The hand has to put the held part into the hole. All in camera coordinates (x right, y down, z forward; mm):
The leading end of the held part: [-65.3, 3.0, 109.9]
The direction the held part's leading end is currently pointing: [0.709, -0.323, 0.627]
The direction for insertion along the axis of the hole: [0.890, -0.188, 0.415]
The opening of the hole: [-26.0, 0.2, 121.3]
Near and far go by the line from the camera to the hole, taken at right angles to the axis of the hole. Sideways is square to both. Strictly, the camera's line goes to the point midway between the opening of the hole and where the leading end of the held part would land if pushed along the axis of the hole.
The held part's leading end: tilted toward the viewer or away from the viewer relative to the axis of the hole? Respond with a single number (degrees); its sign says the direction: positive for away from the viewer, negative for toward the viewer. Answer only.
15.6
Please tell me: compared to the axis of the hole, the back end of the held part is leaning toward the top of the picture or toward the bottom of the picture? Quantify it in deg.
down, 8.9°
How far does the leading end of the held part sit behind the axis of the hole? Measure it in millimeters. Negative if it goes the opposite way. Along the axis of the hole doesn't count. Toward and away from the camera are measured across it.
6.2
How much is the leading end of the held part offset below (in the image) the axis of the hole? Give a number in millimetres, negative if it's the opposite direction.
-4.9
